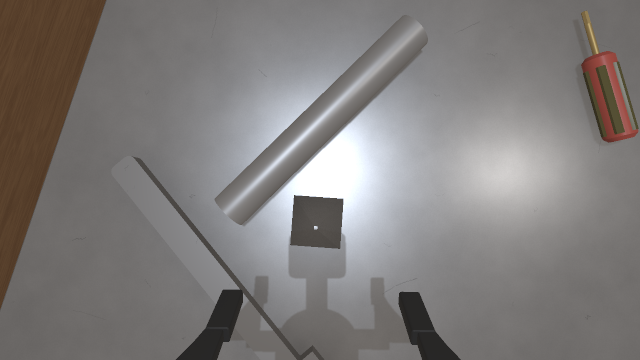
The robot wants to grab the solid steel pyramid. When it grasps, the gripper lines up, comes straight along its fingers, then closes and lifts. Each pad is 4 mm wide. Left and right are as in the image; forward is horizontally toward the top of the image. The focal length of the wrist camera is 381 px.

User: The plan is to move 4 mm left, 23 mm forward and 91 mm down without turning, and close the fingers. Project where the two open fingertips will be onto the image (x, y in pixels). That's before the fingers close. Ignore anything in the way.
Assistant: [264, 230] and [367, 231]

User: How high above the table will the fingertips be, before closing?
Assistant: 21 mm

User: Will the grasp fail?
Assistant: No.

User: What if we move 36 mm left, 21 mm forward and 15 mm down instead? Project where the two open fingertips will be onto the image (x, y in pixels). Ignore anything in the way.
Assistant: [178, 246] and [321, 248]

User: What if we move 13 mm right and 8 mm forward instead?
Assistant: [269, 279] and [425, 281]

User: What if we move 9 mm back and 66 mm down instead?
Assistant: [264, 283] and [377, 285]
